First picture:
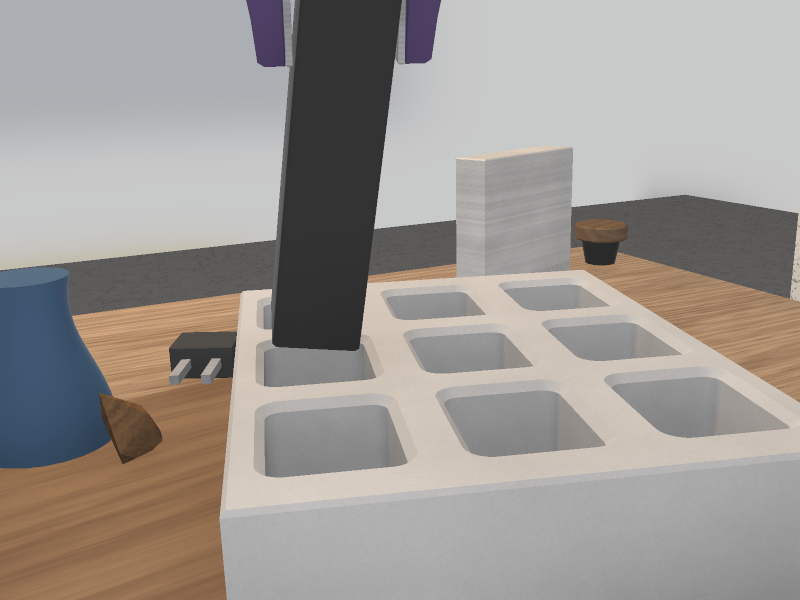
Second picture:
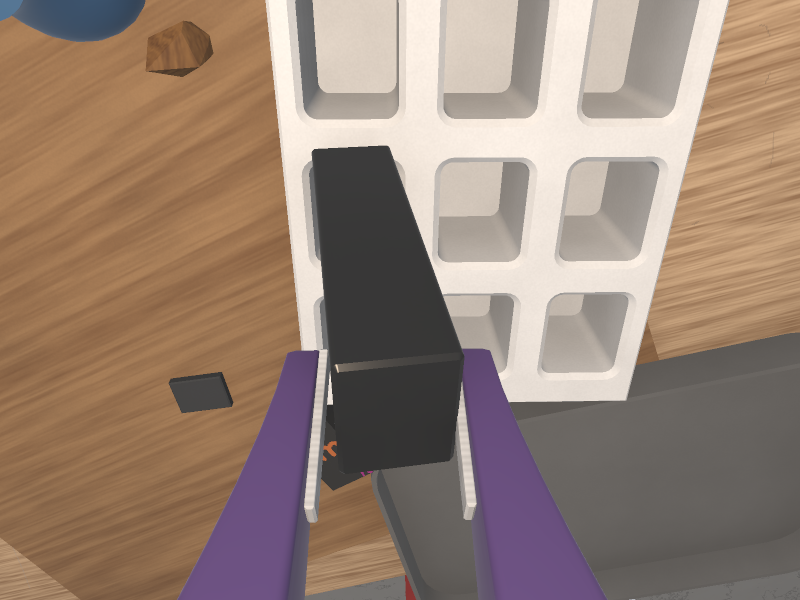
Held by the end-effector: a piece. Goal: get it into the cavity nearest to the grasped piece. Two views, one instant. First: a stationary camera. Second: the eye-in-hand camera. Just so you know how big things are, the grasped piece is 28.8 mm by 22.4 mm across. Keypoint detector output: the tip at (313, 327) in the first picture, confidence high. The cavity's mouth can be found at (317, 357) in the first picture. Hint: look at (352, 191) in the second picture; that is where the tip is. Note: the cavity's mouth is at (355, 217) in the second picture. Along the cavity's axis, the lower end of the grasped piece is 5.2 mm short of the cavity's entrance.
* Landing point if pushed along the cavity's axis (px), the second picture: (353, 186)
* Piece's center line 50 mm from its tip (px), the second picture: (372, 290)
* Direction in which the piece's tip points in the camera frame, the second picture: [-0.16, -0.60, 0.78]
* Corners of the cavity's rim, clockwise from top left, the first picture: (263, 341), (362, 334), (378, 376), (263, 385)
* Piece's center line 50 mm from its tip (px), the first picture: (331, 144)
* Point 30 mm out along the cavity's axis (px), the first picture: (311, 244)
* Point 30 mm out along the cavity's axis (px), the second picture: (350, 259)

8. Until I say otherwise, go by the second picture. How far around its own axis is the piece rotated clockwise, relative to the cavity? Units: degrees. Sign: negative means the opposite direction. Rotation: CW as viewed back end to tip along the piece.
0

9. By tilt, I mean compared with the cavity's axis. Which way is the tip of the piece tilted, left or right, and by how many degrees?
Left, 9 degrees
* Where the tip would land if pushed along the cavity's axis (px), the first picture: (314, 345)

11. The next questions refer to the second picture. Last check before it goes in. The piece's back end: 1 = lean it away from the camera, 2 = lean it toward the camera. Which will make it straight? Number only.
2

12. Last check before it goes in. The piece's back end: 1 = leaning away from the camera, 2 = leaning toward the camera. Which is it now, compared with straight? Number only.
1

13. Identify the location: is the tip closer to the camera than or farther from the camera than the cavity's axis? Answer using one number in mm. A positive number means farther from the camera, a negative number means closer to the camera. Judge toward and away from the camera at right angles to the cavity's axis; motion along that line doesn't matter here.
-10.2
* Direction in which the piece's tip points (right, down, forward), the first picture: [-0.13, 0.92, 0.37]
